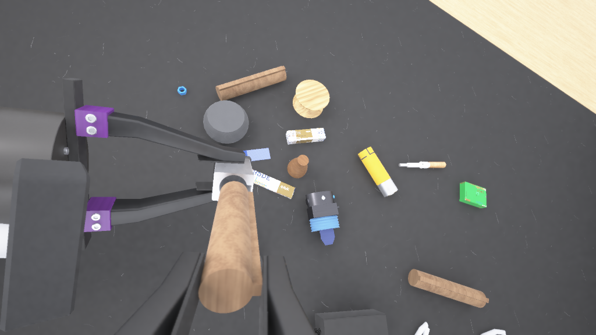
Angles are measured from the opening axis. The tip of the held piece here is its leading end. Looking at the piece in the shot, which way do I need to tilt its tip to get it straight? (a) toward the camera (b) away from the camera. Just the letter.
a
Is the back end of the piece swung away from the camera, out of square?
No
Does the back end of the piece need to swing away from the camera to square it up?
Yes
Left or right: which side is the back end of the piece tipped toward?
Left
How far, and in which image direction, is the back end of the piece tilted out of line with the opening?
3° to the left
